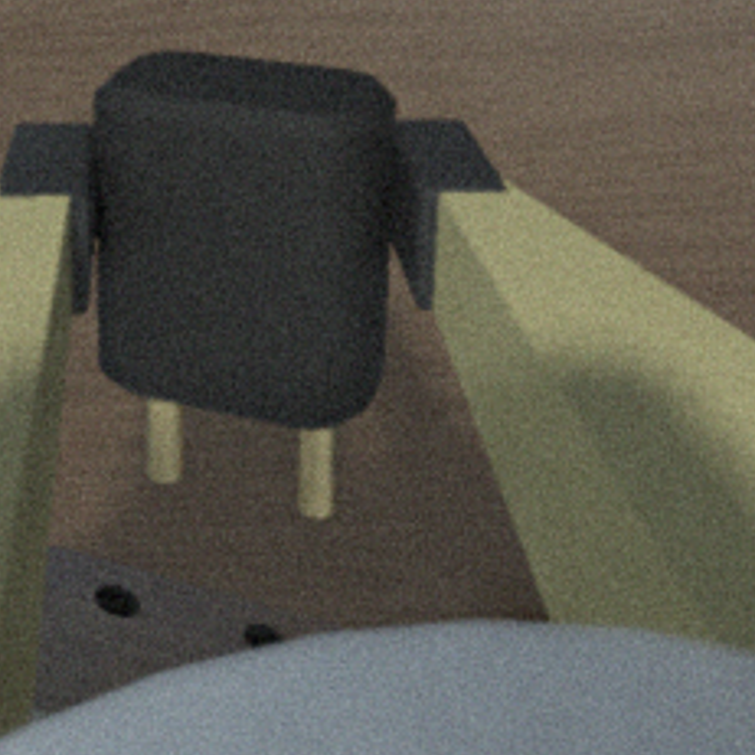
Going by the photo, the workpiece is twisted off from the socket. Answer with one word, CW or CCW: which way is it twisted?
CW

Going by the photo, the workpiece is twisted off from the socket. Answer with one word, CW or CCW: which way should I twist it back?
CCW

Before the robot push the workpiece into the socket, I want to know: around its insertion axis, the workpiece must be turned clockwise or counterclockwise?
Counterclockwise

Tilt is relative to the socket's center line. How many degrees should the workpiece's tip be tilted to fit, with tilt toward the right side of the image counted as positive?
-17.9°

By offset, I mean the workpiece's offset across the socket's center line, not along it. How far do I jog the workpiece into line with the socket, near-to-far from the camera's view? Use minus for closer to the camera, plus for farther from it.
-2 mm

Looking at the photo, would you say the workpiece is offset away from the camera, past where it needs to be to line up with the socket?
Yes

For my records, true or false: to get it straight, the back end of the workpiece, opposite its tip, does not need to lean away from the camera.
False

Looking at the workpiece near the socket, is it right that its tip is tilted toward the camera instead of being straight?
No

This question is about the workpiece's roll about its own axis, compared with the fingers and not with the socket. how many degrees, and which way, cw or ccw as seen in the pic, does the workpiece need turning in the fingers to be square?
22.5° ccw

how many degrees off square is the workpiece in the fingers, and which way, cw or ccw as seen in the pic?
22.5° cw

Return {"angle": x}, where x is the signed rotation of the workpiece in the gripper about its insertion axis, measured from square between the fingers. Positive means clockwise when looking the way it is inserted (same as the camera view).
{"angle": 22.5}
